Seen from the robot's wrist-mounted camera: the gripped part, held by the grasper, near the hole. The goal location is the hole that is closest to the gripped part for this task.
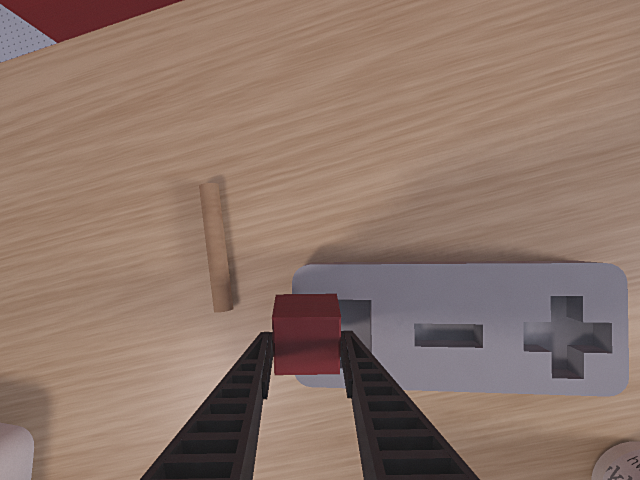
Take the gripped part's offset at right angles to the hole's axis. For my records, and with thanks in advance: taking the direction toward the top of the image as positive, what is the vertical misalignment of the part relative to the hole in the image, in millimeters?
+8.6 mm

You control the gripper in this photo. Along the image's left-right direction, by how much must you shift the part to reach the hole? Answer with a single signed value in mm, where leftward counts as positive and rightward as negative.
-15.2 mm

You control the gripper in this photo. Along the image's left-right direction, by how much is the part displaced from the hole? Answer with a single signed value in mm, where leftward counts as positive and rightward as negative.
+15.2 mm

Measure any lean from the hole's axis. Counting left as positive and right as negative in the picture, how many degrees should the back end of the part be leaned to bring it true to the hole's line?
7°

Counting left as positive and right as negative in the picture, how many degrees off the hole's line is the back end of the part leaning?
-7°

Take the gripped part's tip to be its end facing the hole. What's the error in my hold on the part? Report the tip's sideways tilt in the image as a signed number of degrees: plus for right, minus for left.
-7°

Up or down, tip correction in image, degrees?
Down 18°
